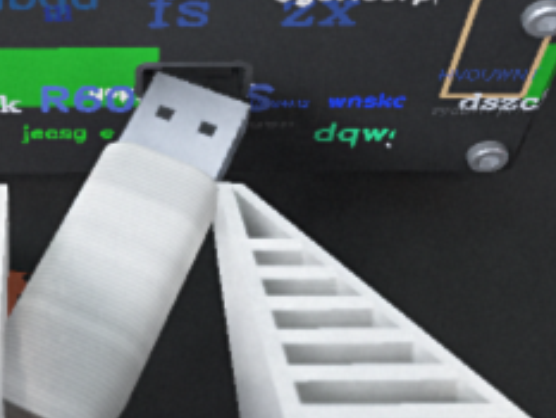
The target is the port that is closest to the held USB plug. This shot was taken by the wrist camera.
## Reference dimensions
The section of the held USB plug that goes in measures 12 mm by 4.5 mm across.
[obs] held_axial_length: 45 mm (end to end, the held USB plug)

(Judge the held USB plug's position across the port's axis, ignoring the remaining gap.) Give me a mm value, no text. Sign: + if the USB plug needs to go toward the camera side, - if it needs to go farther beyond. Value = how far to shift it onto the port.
-1.8

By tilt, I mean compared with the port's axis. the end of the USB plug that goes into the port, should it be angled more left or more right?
left

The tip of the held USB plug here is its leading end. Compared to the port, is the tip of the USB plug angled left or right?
Right.

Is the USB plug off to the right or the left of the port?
It's off to the right.

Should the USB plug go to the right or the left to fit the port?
It should go to the left.
